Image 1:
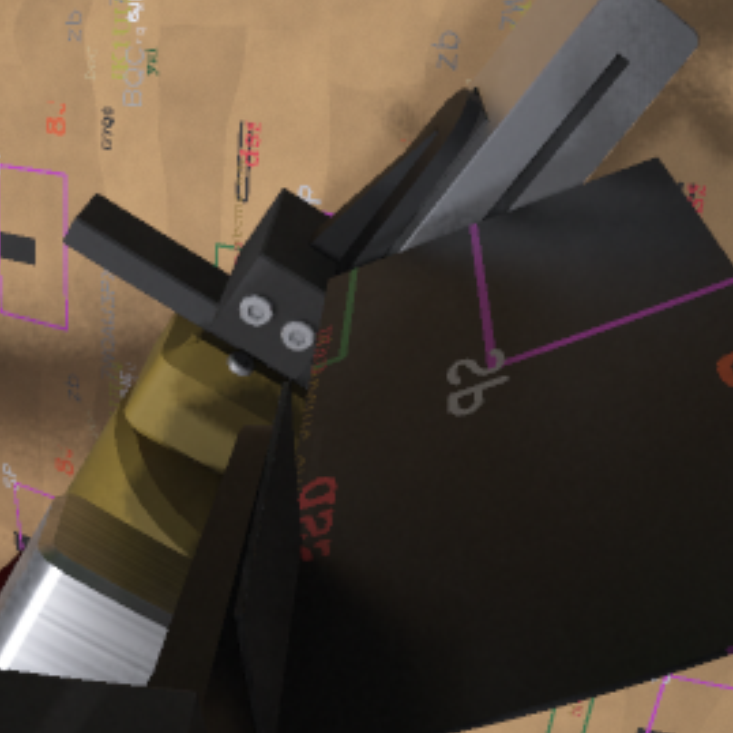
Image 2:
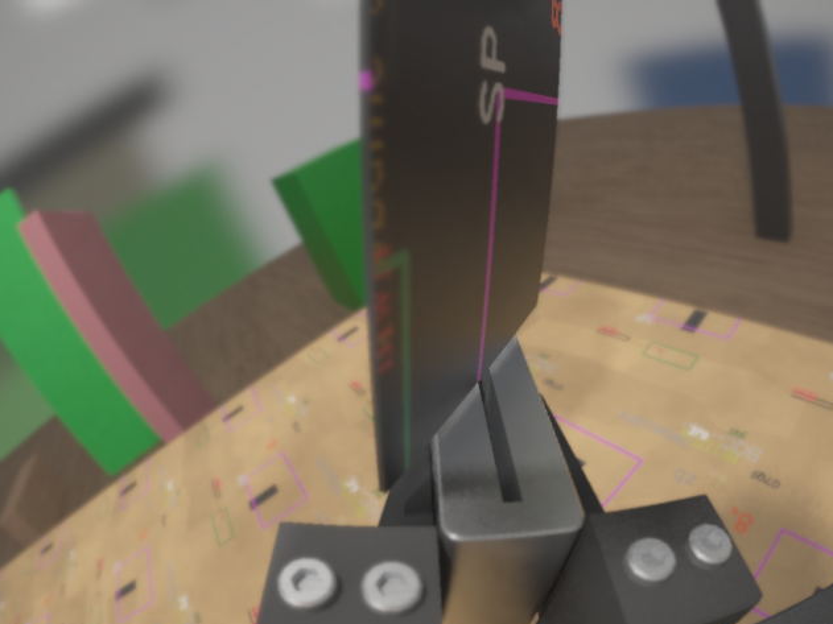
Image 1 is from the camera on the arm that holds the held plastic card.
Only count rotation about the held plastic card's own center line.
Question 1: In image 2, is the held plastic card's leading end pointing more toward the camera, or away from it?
Away
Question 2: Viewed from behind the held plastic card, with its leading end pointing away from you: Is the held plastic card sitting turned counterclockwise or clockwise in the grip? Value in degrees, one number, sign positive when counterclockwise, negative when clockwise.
24
